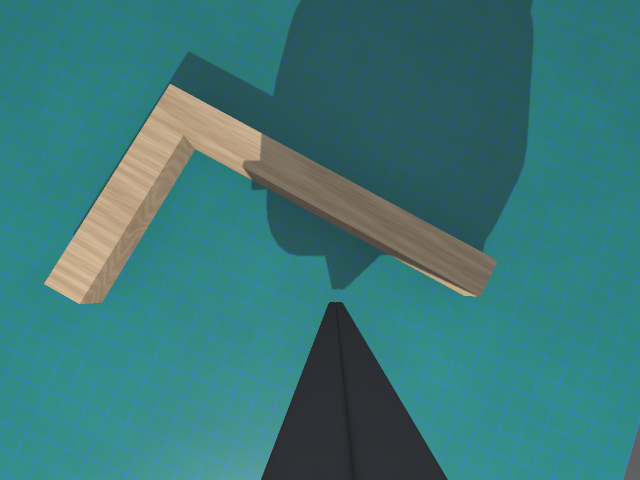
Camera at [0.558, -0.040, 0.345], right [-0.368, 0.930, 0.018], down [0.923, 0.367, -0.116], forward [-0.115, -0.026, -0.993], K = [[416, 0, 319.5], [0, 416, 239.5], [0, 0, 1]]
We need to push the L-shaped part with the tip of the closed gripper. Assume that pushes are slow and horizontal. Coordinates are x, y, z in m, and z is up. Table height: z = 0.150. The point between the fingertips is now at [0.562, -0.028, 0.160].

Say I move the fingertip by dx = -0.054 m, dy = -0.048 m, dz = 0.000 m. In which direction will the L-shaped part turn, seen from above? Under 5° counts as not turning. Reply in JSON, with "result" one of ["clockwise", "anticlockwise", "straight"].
{"result": "anticlockwise"}
